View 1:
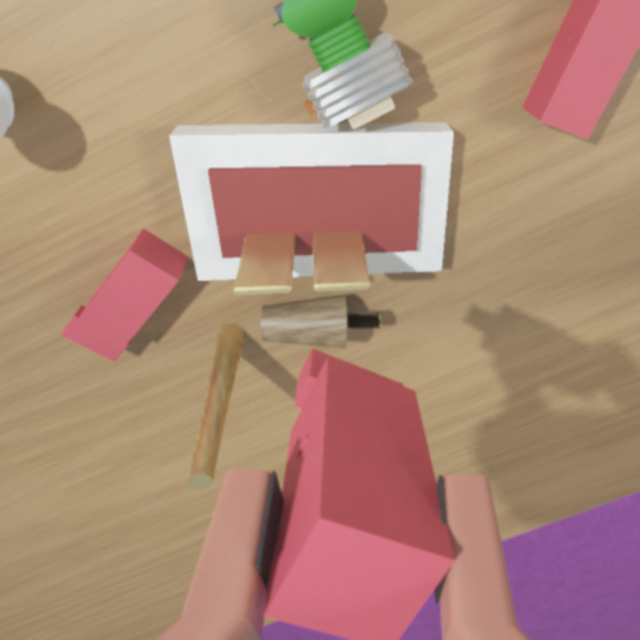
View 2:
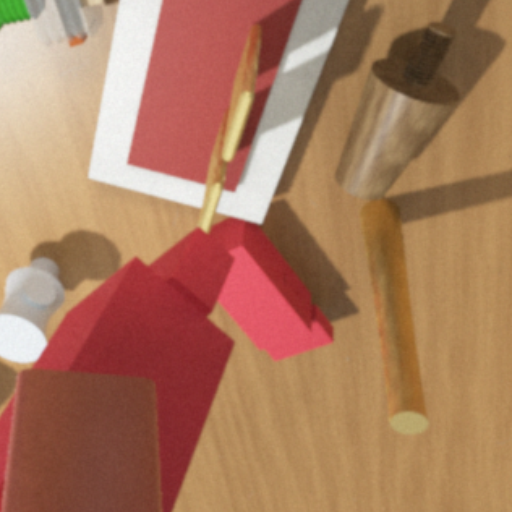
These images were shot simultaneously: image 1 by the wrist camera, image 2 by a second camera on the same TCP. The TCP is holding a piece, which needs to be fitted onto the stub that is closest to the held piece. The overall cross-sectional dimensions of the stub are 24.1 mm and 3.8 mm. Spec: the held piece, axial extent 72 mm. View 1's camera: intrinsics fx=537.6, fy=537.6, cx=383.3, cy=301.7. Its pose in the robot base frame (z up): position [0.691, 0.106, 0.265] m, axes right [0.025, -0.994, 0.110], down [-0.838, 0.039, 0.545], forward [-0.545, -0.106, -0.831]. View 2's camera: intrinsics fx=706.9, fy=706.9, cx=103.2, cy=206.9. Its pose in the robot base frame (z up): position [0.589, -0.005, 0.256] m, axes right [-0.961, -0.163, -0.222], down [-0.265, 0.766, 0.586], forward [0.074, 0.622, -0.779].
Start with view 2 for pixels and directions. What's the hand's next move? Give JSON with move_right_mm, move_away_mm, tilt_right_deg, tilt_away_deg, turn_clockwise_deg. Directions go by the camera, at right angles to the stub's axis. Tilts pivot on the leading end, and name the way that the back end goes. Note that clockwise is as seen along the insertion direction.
{"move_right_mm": 9.0, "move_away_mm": 0.9, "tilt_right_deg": 10, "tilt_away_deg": -1, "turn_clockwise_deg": -26}
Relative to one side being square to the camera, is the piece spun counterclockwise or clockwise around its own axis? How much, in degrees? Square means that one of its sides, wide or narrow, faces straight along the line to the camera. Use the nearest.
Clockwise, 18.9°
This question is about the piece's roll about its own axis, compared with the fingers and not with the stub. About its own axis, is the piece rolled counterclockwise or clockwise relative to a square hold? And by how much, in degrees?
Clockwise, 25.0°
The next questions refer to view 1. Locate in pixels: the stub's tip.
(342, 288)
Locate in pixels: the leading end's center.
(351, 379)
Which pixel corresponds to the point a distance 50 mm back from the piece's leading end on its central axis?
(355, 498)
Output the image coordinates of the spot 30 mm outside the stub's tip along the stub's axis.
(346, 330)
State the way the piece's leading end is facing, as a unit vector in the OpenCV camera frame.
[-0.07, -0.39, 0.92]
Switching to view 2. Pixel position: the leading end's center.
(173, 274)
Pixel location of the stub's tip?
(236, 129)
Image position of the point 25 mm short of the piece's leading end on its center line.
(130, 357)
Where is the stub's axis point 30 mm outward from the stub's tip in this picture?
(228, 187)
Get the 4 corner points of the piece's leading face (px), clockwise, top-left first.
(116, 289), (199, 224), (236, 258), (150, 318)
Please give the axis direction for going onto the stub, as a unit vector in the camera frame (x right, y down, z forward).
[0.22, -0.59, 0.78]
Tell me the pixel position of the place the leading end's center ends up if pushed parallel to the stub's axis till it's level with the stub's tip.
(206, 121)
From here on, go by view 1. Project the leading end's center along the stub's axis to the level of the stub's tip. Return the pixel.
(341, 269)
